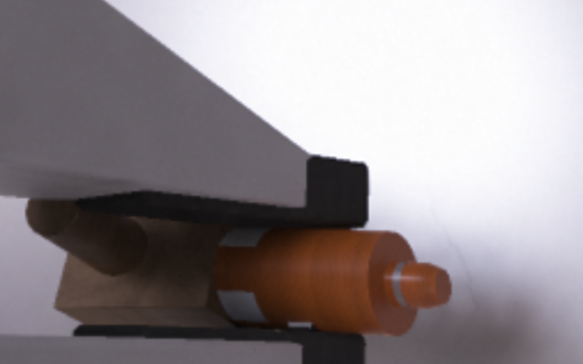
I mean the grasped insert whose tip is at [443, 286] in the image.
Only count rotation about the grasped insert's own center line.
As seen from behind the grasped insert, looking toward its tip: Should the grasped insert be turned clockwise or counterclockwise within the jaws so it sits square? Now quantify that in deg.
17.7 degrees clockwise
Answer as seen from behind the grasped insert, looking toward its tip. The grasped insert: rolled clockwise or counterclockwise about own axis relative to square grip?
counterclockwise
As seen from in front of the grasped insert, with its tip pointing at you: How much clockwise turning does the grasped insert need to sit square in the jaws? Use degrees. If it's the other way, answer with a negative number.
-17.7
